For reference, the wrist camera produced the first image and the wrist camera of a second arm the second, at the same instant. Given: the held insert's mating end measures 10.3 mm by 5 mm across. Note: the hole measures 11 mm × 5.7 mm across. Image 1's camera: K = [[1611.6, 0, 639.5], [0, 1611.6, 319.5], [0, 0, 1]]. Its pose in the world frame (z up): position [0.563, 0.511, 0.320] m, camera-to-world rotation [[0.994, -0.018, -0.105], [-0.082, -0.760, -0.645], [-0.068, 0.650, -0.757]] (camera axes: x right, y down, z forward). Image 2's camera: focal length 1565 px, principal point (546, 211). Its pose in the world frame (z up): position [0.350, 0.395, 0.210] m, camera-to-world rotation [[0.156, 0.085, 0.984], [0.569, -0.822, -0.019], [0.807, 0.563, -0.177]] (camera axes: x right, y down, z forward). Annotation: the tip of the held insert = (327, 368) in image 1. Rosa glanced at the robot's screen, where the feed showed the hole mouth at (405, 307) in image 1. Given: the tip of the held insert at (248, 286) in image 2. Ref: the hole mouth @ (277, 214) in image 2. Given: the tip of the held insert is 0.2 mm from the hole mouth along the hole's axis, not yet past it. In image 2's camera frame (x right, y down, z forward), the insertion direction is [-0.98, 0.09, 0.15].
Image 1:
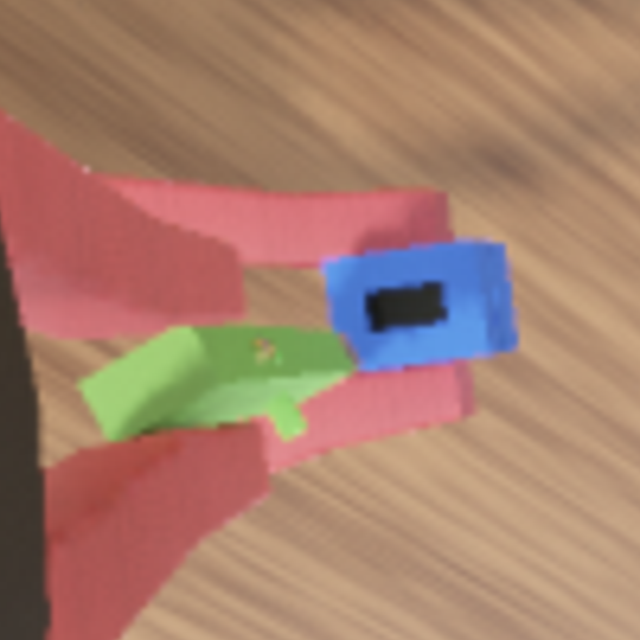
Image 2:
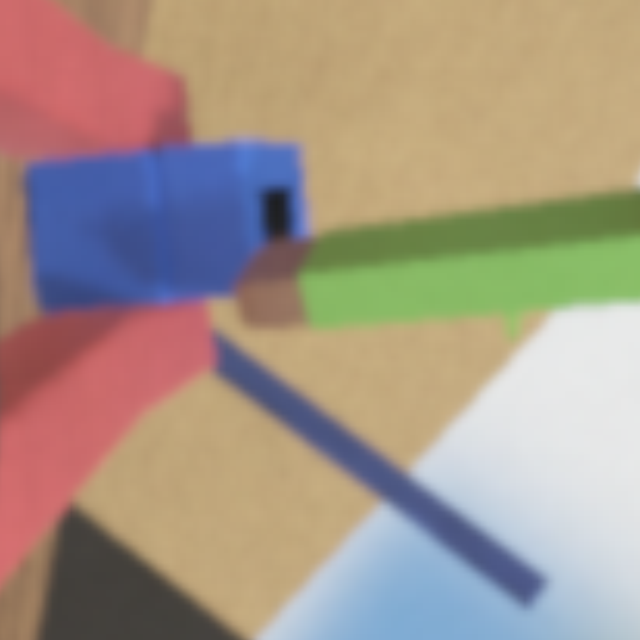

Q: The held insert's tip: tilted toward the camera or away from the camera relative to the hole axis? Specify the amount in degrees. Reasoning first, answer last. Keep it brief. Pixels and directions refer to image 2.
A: If it were straight, the held insert would be seen about 71° from end-on
It's seen about 71° from end-on
Its rear end leans 71 - 71 = 0°
Answer: 0°
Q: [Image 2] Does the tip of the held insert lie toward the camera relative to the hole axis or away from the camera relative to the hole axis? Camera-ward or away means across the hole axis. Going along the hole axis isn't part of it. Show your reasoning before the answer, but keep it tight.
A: Image 2: tip at (248, 286), hole at (277, 214)
Image 1: tip at (327, 368), hole at (405, 307)
Let g be the gap along the axis, d the offset away from image 2's camera, and s the offset downward in image 2
s ≈ 7.1 mm
In image 2 it looks -3.5 mm out along the axis: 0.95 g + 0.31 d - 0.01 s = -3.5
In image 1 it looks 10.7 mm out along the axis: 0.25 g - 0.97 d - 0.08 s = 10.7
Solving: g = 0.2 mm, d = -11.6 mm
Answer: toward
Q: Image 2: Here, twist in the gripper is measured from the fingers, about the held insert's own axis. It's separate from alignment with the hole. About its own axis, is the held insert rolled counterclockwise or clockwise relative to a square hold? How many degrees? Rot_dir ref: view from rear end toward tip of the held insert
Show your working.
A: Across its tip, its midline runs from (243, 268) to (253, 304)
Square in the fingers, that would run from (246, 266) to (251, 306)
So it's rolled about 22° counterclockwise
Answer: counterclockwise, 22°
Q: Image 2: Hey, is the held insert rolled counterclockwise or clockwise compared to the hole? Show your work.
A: Across its tip, its midline runs from (243, 268) to (253, 304)
Matched to the hole, that would run from (246, 266) to (251, 306)
So it's rolled about 22° counterclockwise
Answer: counterclockwise
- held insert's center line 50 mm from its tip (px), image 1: (183, 380)
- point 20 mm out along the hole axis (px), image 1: (364, 308)
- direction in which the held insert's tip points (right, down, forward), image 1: [0.11, 0.01, 0.99]
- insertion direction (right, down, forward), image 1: [0.10, -0.01, 0.99]
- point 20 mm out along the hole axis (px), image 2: (461, 197)
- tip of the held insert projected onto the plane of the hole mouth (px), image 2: (247, 286)
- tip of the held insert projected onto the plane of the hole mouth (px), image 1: (327, 368)
